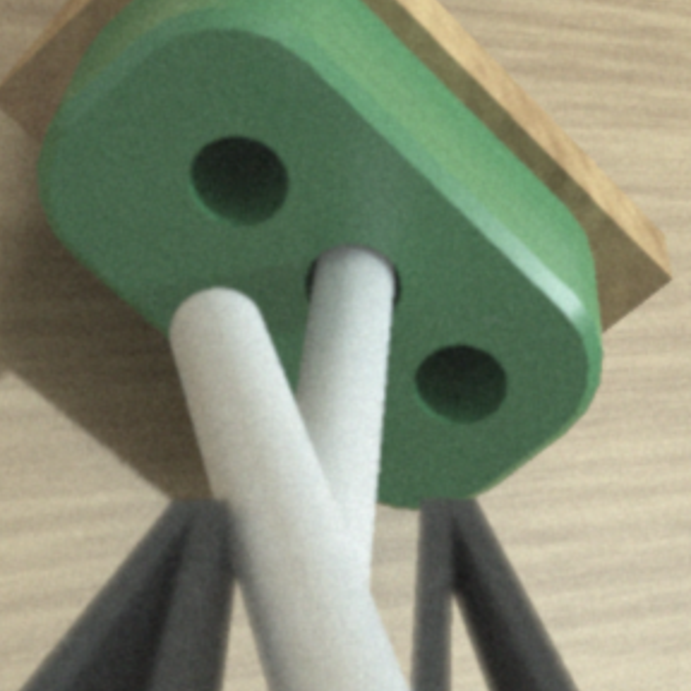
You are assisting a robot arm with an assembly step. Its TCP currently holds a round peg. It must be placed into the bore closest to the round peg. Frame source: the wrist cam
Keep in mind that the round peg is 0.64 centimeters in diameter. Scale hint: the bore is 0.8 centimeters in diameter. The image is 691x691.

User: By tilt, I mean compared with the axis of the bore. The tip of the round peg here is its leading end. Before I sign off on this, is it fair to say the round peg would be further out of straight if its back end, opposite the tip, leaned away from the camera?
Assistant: No

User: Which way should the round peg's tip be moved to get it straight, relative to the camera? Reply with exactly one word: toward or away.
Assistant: toward

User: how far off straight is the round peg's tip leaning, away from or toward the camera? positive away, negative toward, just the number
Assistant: +10°

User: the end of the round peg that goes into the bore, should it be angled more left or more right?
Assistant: right

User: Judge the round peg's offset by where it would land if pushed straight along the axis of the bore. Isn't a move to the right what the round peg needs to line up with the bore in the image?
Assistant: No

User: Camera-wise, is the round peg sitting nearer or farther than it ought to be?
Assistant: farther

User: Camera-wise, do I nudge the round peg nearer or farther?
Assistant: nearer
